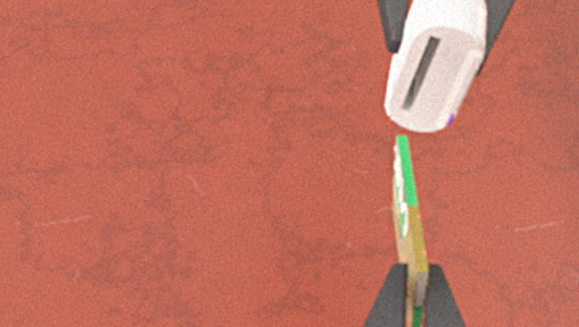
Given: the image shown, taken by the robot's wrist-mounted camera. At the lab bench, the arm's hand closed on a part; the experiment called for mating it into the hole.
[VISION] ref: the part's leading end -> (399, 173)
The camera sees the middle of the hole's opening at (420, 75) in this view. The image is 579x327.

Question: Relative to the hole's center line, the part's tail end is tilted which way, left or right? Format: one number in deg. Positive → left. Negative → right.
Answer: -13
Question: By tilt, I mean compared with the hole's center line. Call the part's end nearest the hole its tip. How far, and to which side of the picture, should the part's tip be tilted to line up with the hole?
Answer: 13° to the right
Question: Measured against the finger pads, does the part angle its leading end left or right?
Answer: left
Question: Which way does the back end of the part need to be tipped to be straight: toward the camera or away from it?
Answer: The back end needs to be tipped toward the camera.
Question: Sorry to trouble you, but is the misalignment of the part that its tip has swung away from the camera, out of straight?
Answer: No
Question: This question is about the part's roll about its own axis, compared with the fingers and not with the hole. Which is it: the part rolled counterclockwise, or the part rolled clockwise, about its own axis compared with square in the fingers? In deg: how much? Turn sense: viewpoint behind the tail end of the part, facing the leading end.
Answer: clockwise, 2 degrees
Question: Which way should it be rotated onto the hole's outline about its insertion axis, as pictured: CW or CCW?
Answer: CW
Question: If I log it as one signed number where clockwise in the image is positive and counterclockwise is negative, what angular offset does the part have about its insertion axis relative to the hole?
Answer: -14°
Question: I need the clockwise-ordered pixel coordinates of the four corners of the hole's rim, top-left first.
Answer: (430, 35), (441, 38), (410, 112), (400, 109)
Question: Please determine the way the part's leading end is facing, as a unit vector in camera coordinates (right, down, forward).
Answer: [-0.11, -0.76, 0.64]
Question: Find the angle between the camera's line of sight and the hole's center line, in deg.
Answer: 42 degrees
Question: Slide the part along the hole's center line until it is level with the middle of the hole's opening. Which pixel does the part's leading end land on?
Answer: (413, 72)
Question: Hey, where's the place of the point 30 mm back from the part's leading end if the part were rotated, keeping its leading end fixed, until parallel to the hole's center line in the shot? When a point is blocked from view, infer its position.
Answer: (382, 293)
